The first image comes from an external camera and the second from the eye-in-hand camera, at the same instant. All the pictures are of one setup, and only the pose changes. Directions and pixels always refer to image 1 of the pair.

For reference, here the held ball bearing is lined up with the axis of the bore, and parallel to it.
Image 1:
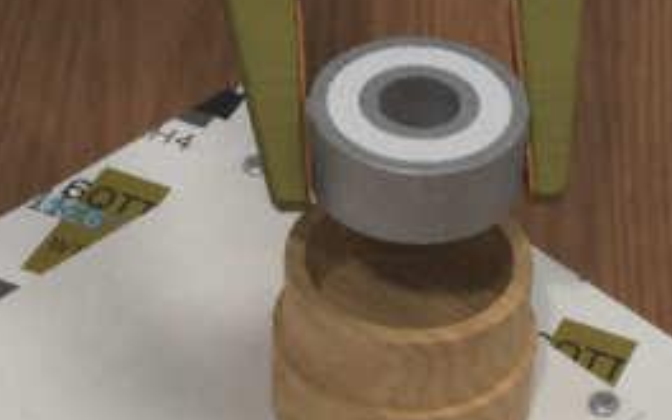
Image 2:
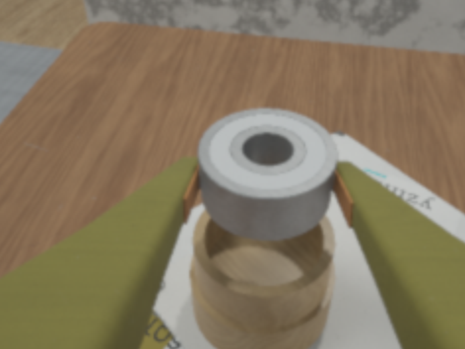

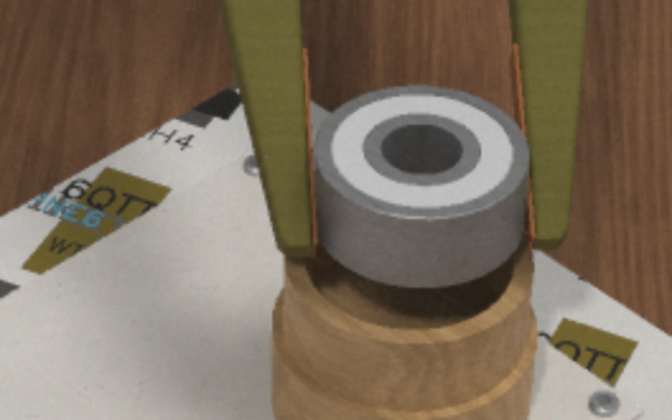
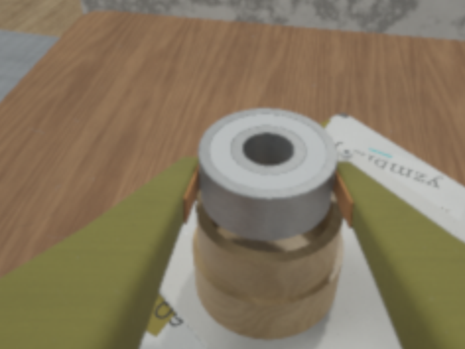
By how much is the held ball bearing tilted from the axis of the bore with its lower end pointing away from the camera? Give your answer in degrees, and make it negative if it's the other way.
-1.1
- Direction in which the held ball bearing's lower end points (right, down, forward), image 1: [-0.01, 0.77, 0.64]

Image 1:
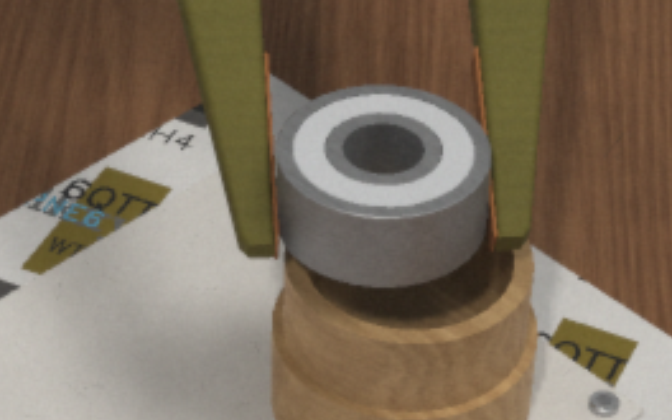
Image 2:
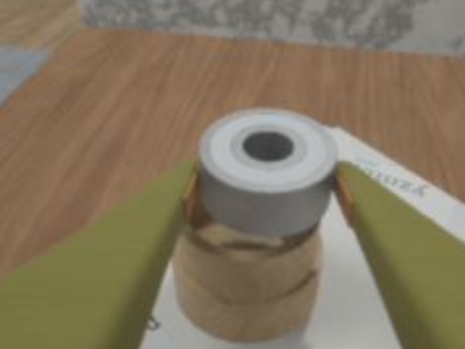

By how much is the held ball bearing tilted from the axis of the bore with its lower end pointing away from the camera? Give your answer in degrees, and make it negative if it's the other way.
-1.3
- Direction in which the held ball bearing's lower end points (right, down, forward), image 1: [-0.02, 0.77, 0.64]

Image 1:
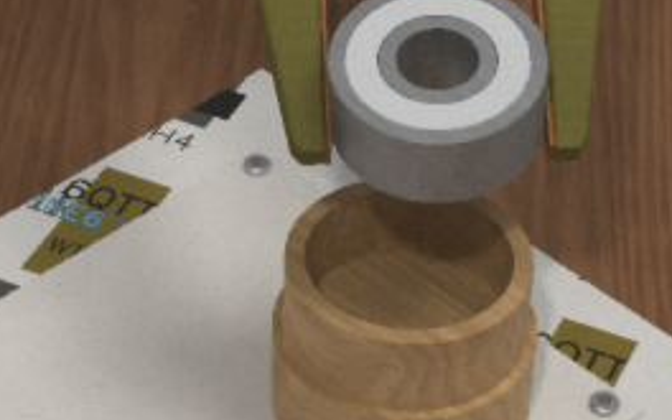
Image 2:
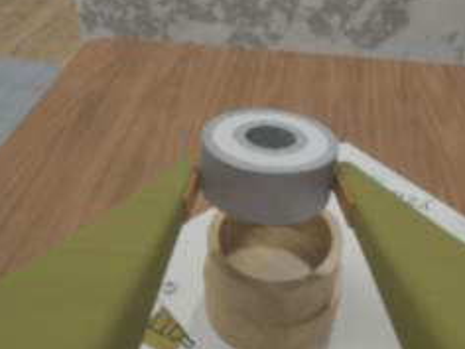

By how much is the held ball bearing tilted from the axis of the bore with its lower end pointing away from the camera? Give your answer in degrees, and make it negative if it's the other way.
10.3
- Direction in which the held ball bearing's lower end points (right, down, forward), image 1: [0.03, 0.63, 0.78]
